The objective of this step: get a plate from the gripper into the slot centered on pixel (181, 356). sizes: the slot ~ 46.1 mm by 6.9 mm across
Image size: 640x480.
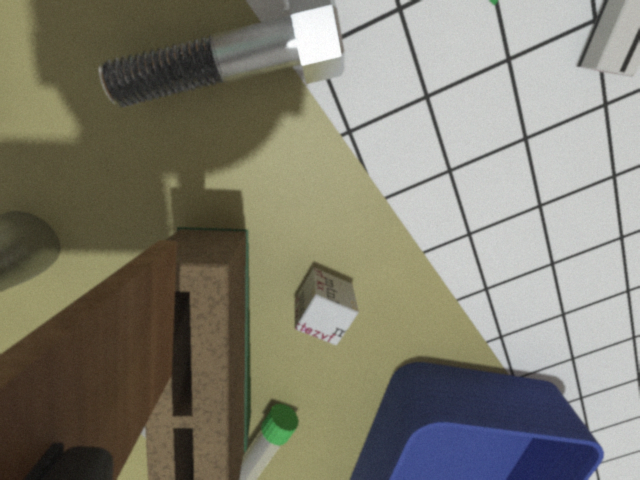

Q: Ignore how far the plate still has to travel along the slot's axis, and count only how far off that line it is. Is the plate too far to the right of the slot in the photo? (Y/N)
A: N
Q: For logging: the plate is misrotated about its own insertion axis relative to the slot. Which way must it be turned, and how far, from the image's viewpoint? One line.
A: counterclockwise 4 degrees
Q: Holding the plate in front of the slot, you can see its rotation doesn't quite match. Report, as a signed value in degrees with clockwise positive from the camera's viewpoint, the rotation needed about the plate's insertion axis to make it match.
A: -4 degrees
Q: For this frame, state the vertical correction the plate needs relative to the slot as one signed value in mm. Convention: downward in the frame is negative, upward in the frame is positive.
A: -19.7 mm
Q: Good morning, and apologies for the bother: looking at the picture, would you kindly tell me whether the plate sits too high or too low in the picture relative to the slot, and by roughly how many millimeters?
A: Too high, by 19.7 mm
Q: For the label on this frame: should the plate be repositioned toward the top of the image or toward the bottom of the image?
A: Bottom
